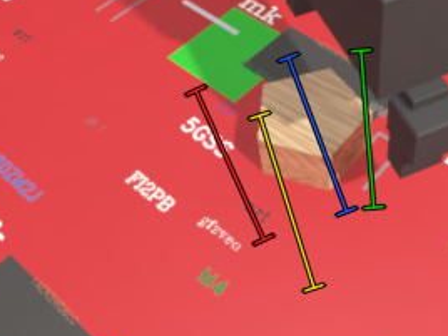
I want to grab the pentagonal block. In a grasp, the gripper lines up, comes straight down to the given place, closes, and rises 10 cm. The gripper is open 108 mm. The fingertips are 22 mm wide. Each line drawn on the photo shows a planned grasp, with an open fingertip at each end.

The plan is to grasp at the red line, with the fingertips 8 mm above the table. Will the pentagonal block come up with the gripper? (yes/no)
no
